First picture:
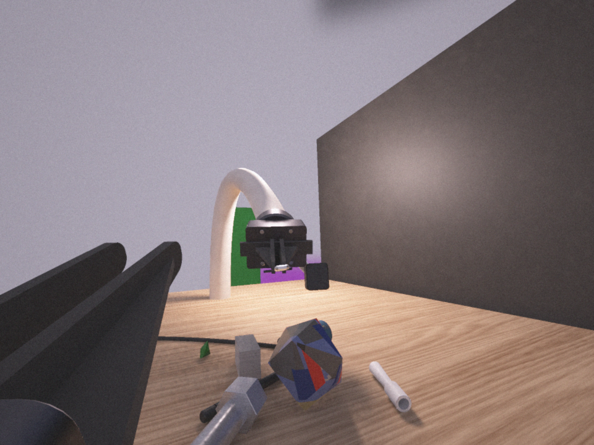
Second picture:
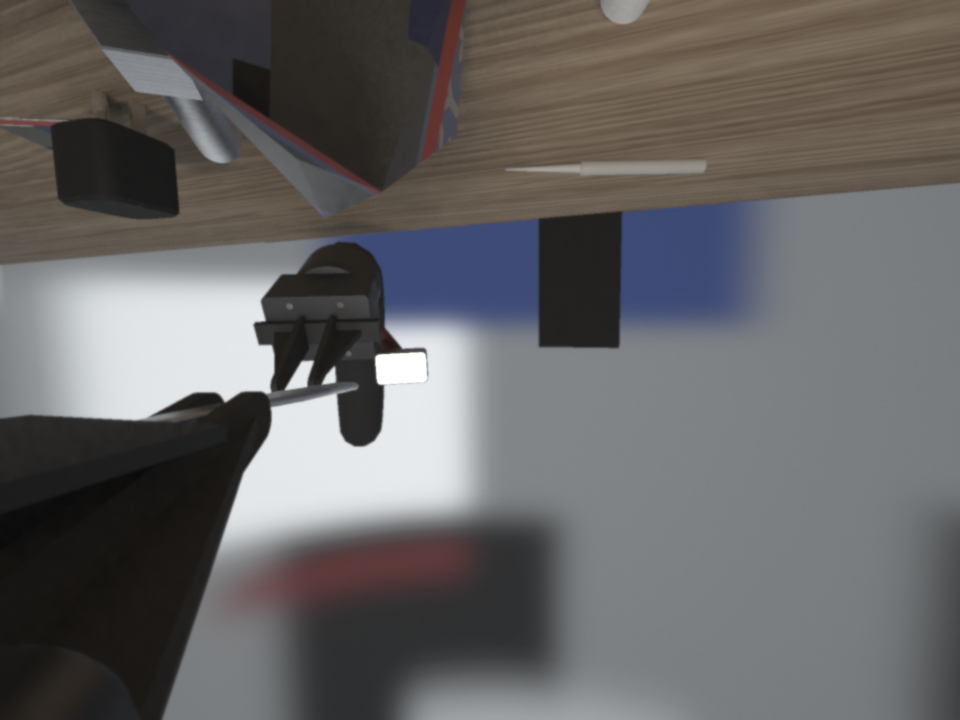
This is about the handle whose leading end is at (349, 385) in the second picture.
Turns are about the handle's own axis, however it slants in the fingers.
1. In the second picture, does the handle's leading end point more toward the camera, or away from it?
Away

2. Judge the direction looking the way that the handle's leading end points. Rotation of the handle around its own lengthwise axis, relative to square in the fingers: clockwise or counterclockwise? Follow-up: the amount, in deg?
Clockwise, 4 degrees

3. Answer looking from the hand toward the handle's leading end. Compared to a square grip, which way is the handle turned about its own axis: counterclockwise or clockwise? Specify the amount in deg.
Clockwise, 4 degrees

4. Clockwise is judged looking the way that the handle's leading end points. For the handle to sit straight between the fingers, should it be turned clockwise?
No
